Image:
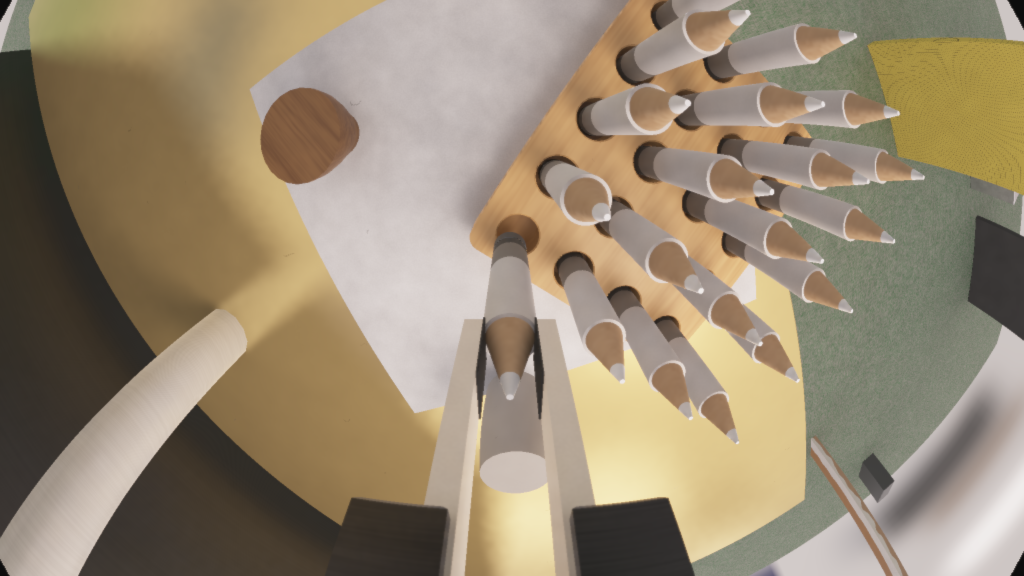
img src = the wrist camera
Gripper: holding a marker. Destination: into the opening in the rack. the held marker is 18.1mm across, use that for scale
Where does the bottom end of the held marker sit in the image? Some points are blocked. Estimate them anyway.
(509, 246)

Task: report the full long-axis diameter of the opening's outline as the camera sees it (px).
43

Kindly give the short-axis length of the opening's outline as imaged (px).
41

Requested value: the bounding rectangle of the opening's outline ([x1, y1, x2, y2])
[496, 214, 539, 255]

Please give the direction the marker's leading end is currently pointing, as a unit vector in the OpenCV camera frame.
[0.00, -0.40, 0.92]

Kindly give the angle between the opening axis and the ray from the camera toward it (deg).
15

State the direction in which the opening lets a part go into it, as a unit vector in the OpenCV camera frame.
[0.00, -0.40, 0.92]

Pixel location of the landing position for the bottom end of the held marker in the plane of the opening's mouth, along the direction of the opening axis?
(509, 246)

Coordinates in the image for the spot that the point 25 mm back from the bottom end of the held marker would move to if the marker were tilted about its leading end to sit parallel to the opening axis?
(509, 261)

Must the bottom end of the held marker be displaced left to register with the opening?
No

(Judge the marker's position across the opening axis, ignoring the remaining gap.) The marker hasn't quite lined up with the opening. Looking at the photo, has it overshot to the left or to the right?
It has overshot to the left.

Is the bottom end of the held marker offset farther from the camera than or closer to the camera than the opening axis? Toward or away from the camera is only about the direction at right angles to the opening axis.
Farther

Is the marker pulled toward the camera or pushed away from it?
pushed
